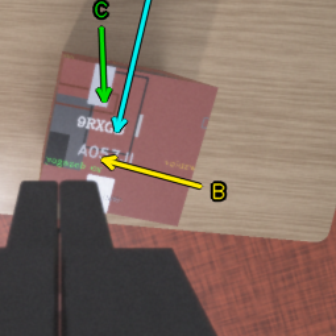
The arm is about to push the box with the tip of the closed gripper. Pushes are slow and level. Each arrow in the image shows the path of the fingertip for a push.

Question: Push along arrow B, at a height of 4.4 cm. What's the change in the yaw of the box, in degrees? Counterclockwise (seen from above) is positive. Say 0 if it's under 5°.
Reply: -43
